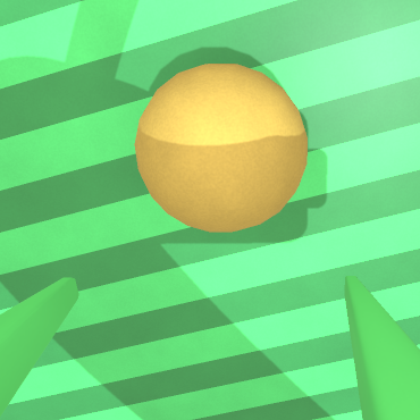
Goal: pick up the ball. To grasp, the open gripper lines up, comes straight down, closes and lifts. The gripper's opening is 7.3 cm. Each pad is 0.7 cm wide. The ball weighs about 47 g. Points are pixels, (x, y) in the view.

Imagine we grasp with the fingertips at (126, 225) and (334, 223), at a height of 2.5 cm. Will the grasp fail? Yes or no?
Yes
